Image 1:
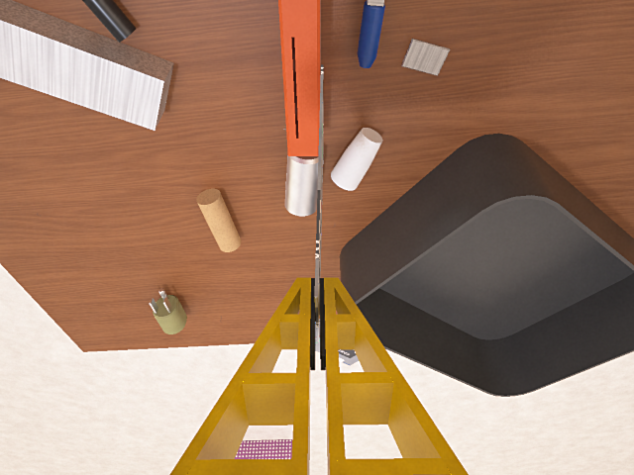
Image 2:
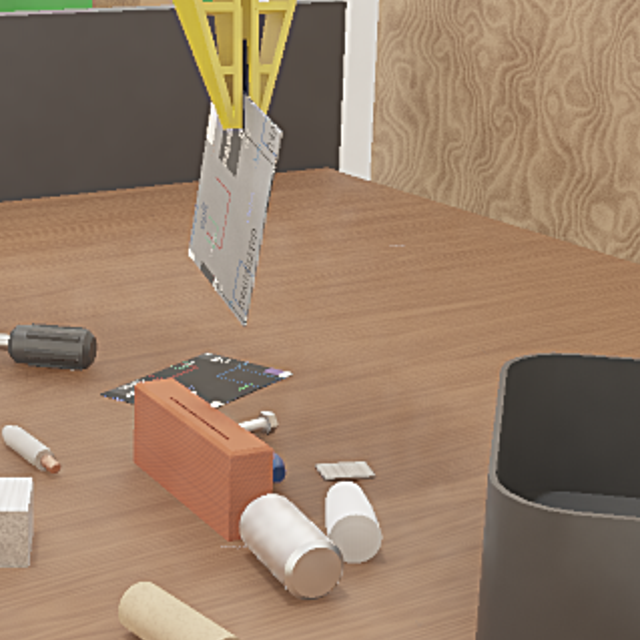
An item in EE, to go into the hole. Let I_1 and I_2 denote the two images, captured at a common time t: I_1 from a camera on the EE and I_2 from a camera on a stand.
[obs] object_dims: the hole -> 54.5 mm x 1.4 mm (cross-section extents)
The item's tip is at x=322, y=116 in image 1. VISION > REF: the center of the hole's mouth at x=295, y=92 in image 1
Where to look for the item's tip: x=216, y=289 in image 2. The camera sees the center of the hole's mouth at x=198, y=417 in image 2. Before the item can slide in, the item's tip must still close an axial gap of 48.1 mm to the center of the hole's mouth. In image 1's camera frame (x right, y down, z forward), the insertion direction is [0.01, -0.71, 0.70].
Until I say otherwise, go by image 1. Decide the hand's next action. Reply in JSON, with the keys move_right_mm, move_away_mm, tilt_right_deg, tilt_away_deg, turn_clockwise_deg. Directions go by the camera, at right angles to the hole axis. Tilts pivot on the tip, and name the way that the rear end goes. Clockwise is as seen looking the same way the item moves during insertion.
{"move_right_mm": -12.7, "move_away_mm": 14.8, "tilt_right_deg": 0, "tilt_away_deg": -19, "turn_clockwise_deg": 0}
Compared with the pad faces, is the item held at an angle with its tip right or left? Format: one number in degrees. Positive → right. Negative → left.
2
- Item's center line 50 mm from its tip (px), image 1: x=319, y=224
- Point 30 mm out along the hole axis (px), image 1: x=292, y=123
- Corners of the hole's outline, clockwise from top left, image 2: x=169, y=397, x=172, y=397, x=229, y=438, x=226, y=439
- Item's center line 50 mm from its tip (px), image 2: x=234, y=181
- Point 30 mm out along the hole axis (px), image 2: x=199, y=346
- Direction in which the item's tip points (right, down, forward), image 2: [-0.15, 0.81, 0.57]
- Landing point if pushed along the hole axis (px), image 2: x=213, y=402
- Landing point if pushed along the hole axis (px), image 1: x=322, y=65
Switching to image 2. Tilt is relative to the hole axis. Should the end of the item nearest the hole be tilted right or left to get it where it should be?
right
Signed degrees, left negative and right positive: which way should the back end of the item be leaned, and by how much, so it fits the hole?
-7°
